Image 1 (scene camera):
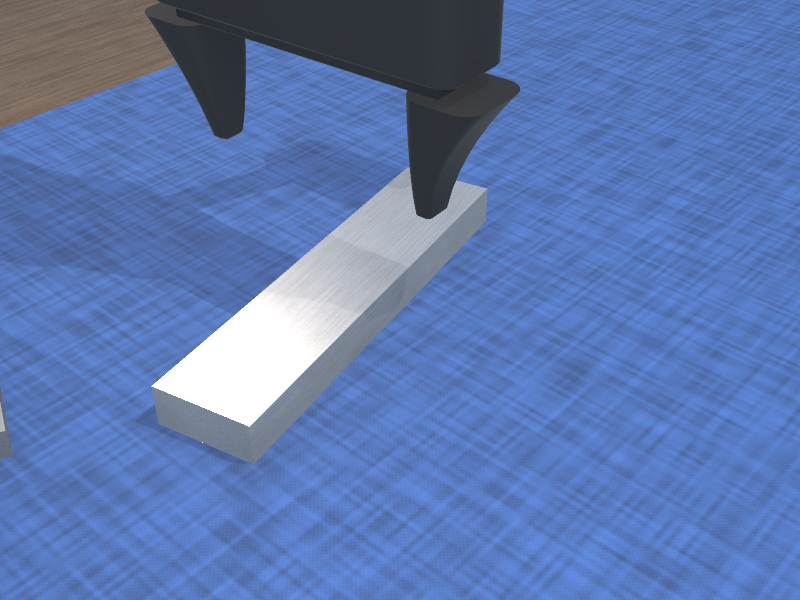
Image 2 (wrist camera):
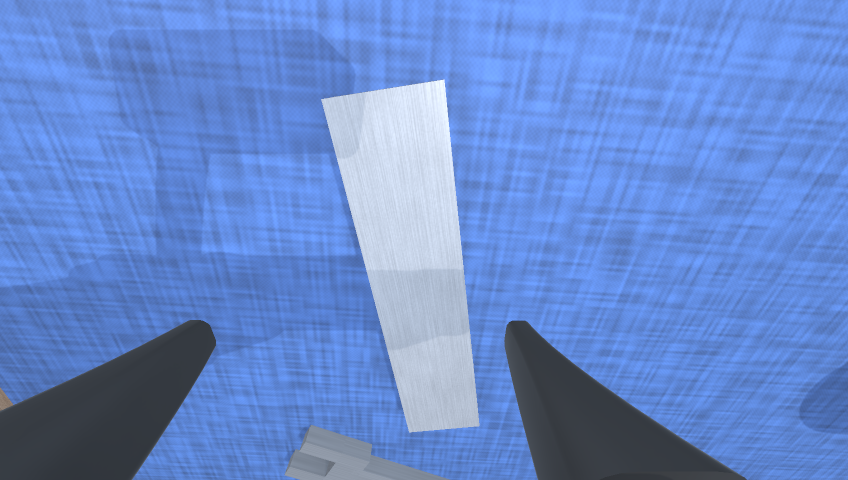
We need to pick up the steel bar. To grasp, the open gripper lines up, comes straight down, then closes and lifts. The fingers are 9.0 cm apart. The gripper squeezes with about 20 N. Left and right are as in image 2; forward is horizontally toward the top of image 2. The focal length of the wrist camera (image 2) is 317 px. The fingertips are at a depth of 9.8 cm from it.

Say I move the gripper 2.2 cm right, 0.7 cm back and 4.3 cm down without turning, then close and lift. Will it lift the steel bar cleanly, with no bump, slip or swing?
Yes.

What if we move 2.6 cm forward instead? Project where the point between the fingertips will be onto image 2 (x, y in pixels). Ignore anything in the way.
[350, 260]

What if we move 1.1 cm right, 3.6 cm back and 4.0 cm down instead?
[405, 329]

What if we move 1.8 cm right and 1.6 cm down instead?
[418, 300]

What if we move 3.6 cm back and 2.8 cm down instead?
[378, 350]

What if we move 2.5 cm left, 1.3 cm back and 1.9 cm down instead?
[307, 323]

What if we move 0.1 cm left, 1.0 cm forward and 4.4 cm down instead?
[373, 241]

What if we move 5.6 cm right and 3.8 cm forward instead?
[567, 219]
